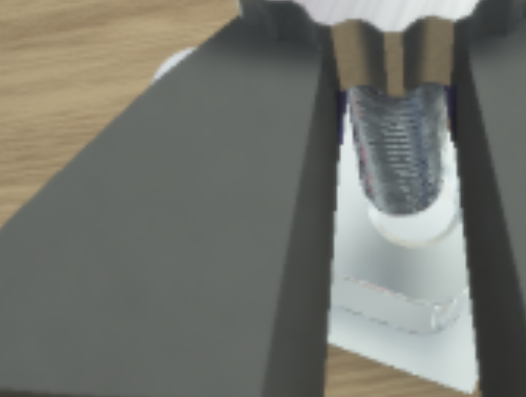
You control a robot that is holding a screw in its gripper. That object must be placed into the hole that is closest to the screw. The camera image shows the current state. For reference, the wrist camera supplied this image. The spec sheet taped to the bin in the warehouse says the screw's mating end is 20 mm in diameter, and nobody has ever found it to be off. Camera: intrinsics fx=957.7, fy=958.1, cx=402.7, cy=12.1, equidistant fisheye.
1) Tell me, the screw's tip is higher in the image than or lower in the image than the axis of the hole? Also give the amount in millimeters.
0.7 mm higher
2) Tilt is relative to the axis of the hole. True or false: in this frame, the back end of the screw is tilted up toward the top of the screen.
True
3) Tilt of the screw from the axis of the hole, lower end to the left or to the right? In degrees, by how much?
1° right
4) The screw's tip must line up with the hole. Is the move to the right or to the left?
right
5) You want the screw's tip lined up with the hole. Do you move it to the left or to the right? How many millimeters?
3.4 mm right
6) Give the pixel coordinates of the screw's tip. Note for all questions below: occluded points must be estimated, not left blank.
(402, 179)
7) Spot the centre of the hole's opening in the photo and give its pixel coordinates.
(415, 200)
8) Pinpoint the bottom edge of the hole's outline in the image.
(415, 239)
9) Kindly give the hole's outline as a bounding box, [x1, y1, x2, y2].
[374, 161, 456, 239]
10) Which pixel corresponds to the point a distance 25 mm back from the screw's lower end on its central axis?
(400, 140)
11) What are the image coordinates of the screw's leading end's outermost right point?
(440, 179)
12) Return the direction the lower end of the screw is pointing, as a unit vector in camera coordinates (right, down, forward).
[0.02, 0.50, 0.87]
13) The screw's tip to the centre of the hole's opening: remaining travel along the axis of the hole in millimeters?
Hard to tell when looking along the axis: about 1 to 26 mm. A side view would help.
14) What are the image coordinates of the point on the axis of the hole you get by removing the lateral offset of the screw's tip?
(416, 182)
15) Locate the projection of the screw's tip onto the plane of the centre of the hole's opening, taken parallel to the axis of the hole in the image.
(402, 197)
